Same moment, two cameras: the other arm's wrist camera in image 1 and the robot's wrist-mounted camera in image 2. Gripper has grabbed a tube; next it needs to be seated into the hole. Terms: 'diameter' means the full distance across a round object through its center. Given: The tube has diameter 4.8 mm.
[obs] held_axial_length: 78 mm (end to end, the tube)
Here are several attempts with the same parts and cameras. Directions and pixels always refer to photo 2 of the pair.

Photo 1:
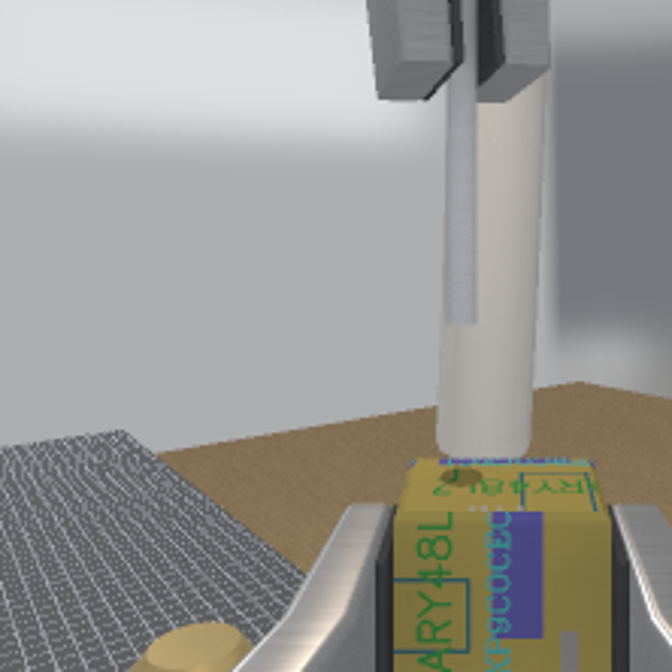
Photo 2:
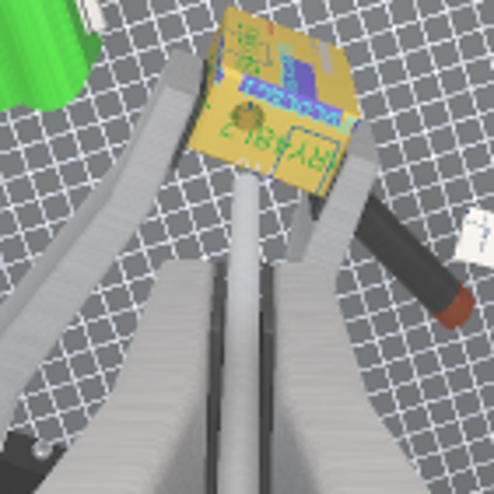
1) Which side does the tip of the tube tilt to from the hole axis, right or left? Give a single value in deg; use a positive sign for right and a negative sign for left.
0

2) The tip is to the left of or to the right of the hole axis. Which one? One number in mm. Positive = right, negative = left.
0.0

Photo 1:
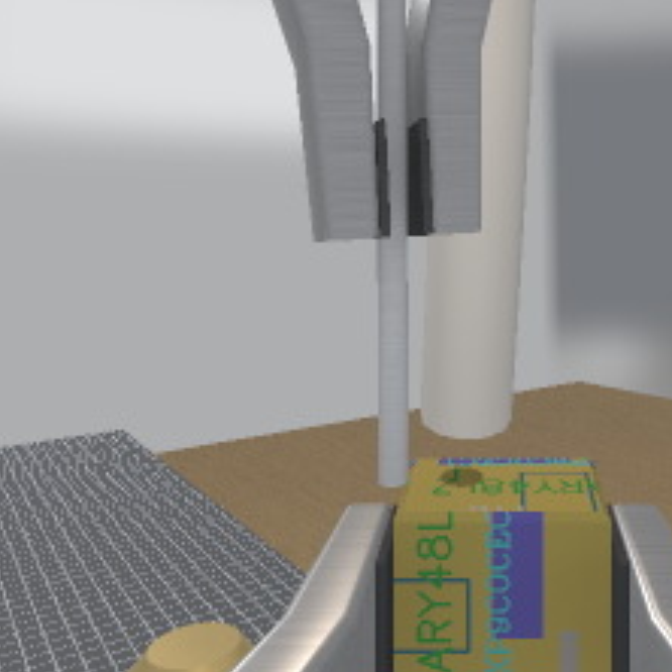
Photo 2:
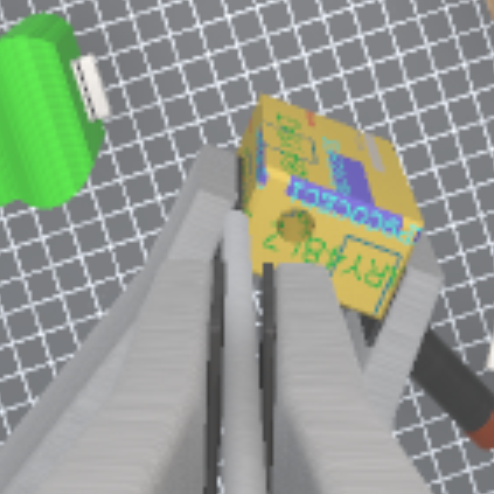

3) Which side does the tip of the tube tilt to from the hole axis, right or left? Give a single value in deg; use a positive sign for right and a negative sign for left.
-2

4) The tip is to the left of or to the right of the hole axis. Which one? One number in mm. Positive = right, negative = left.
-10.8

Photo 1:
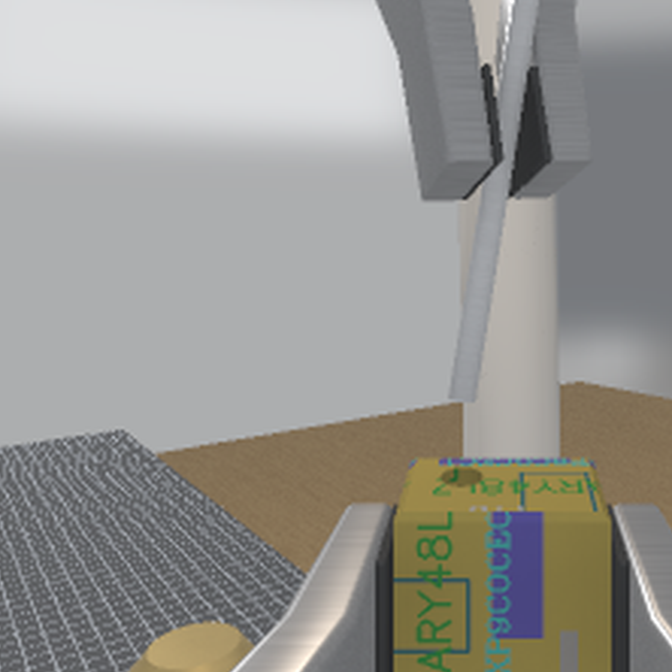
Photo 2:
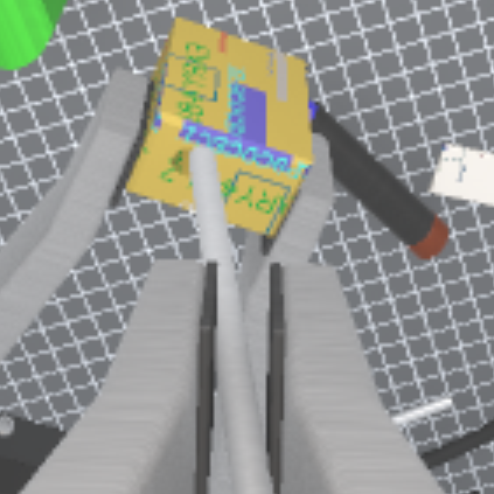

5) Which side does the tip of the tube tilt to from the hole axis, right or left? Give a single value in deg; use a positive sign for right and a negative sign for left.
-10

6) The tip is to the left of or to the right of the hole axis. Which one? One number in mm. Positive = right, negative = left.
2.0
